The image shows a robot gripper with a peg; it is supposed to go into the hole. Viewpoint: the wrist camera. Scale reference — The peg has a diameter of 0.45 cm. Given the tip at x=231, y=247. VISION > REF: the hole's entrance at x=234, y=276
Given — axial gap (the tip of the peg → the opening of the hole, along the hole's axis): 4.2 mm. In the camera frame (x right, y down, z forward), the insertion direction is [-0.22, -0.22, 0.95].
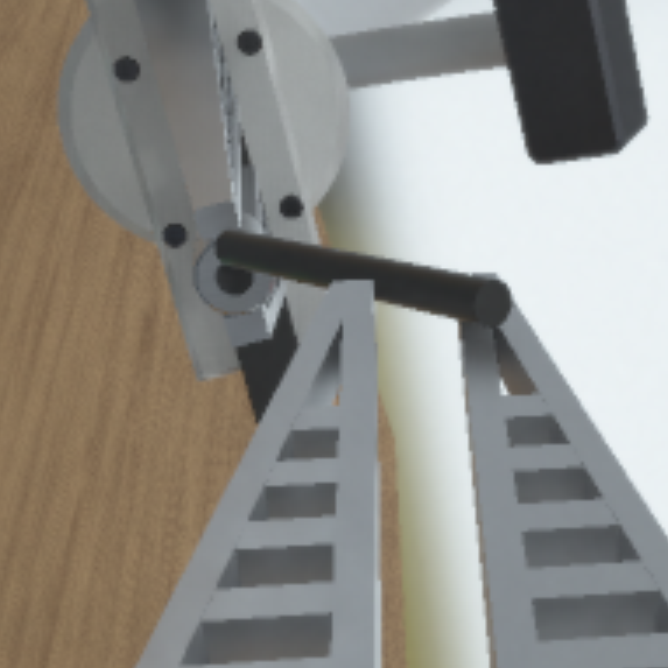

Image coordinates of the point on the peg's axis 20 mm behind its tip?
x=320, y=266
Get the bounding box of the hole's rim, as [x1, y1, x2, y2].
[215, 258, 254, 295]
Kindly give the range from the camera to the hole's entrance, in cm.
16.1 cm
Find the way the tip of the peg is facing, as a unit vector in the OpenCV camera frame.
[-0.64, -0.14, 0.76]
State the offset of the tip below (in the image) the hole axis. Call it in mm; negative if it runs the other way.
-4
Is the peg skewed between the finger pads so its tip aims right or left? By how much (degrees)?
35.5° left
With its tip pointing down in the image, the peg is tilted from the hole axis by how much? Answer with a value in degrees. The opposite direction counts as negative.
2.2
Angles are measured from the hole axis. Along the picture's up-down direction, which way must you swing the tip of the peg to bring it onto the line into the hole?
Upward
